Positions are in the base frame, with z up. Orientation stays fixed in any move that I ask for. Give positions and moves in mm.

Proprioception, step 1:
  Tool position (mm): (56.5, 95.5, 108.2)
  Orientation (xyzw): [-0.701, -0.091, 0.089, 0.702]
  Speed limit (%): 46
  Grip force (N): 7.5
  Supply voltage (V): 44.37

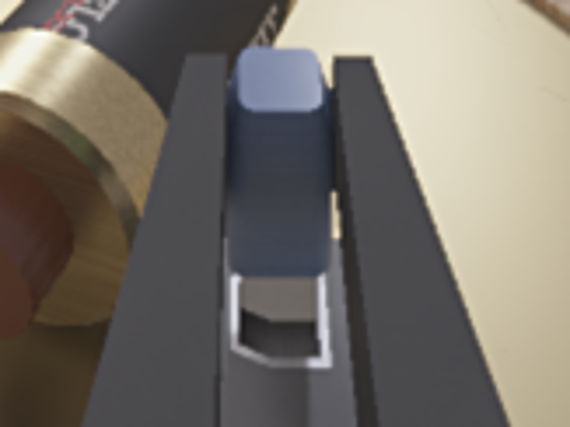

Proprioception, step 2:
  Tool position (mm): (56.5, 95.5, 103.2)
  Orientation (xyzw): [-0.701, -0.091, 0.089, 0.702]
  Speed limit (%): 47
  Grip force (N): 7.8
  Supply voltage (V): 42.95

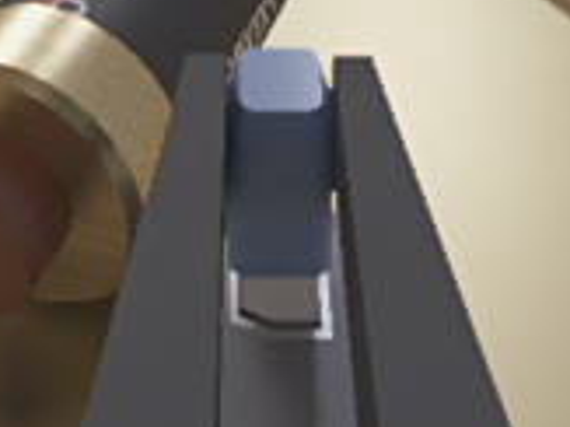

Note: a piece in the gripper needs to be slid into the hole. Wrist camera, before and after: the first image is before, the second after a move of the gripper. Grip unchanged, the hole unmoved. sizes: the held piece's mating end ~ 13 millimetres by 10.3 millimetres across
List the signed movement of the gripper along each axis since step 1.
(0.0, 0.0, -5.0)
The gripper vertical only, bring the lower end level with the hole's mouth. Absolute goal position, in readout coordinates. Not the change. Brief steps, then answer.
Now at (56.5, 95.5, 103.2)
Move by (0.0, 0.0, -1.0)
x: 56.5 + 0.0 = 56.5
y: 95.5 + 0.0 = 95.5
z: 103.2 - 1.0 = 102.2
Answer: (56.5, 95.5, 102.2)
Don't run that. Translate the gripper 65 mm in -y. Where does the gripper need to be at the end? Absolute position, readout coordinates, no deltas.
(56.5, 30.5, 103.2)
